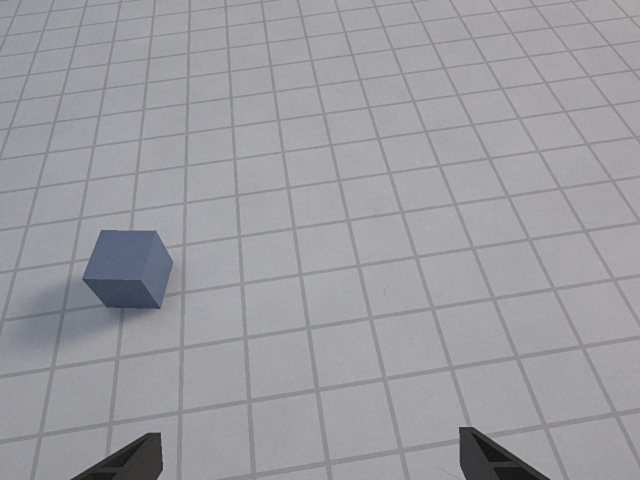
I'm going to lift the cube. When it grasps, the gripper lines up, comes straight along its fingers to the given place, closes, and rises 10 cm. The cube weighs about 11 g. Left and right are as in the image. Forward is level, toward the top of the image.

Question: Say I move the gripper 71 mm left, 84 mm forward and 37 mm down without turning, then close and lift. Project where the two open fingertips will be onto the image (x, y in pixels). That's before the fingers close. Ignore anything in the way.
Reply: (62, 261) and (238, 255)

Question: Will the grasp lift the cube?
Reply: Yes

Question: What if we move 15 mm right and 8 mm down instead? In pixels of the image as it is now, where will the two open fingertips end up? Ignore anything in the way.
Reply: (227, 457) and (513, 452)

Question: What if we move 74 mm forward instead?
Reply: (203, 220) and (422, 212)

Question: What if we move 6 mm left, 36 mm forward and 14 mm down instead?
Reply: (178, 341) and (413, 335)
